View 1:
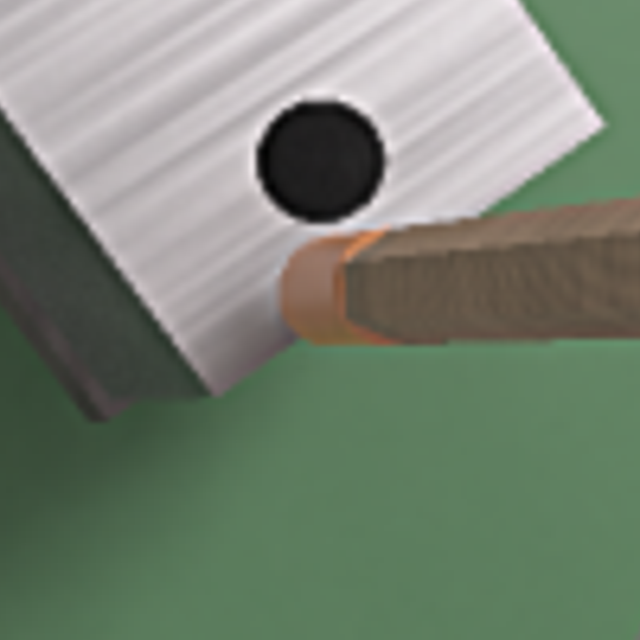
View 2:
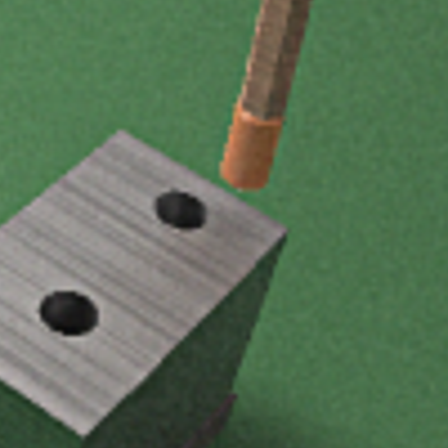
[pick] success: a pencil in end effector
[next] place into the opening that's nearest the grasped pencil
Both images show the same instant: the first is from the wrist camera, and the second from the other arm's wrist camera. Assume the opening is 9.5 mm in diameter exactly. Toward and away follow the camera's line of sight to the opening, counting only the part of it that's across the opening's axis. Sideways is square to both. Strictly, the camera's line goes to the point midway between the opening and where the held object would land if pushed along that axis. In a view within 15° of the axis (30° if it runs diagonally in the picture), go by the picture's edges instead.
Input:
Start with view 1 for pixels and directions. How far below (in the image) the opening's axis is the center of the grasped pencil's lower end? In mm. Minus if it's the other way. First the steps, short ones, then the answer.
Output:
Leading end at x=330, y=291, opening at x=321, y=161
Gap along the axis ≈ 6.1 mm
Pushed straight in, it lands at x=311, y=294
Its miss has a component of 133.3 px down in the image
Scale that way ≈ 13.37 px/mm
Offset = 133.3 / 13.37 = 10.0 mm
Answer: +10.0
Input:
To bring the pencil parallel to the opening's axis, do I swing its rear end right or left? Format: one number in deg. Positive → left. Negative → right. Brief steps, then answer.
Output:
Leading end at x=330, y=291
50 mm back along its center line: x=587, y=271
If it were straight, that would be at x=530, y=260
The difference has a component of 58.1 px right
At about 16.67 px/mm, that's 58.1 / 16.67 = 3.5 mm
Its rear end leans asin(3.5 / 50) = 4° that way, so its leading end points left
Answer: +4
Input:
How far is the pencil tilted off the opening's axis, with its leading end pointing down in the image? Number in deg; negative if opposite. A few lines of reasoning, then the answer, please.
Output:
Leading end at x=330, y=291
50 mm back along its center line: x=587, y=271
If it were straight, that would be at x=530, y=260
The difference has a component of 9.2 px down in the image
At about 16.84 px/mm, that's 9.2 / 16.84 = 0.5 mm
Its rear end leans asin(0.5 / 50) = 1° that way, so its leading end points up in the image
Answer: -1
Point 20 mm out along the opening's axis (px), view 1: x=389, y=140
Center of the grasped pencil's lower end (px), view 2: x=243, y=179
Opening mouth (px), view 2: x=181, y=210
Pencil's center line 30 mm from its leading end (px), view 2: x=281, y=25
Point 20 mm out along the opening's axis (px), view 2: x=206, y=117
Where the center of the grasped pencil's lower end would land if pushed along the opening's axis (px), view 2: x=235, y=206
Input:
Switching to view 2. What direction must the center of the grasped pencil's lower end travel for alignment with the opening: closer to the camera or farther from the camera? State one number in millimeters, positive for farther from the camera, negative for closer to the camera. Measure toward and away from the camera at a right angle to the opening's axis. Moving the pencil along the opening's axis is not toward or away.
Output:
-5.0
